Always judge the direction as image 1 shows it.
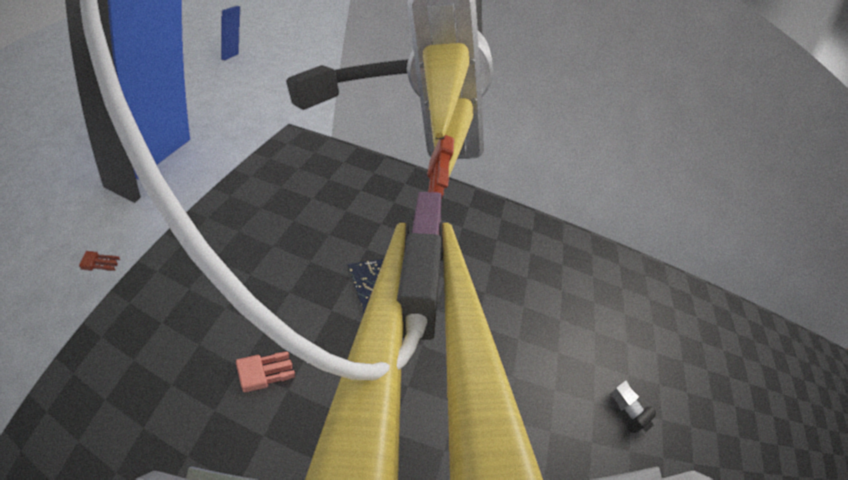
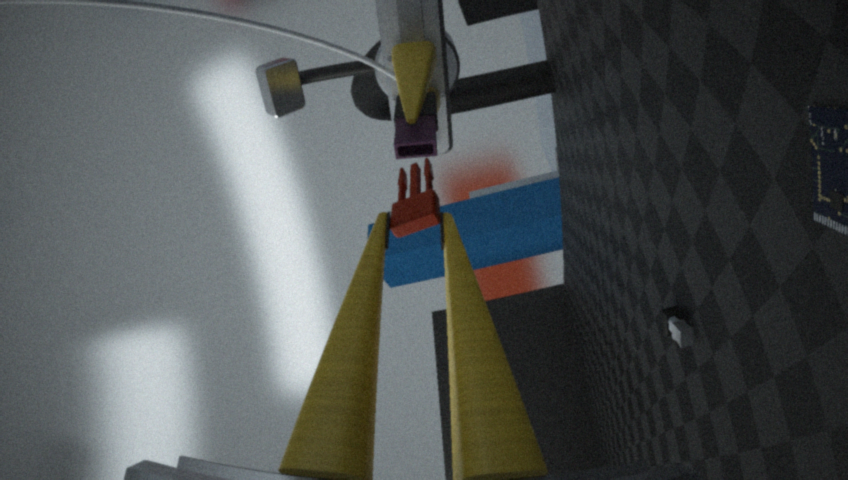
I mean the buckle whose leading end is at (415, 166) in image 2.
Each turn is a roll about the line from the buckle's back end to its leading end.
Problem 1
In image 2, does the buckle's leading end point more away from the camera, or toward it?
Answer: away

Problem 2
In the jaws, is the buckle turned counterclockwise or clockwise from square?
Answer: clockwise

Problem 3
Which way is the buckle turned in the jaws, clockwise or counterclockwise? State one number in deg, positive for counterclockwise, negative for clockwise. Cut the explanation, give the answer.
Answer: -27
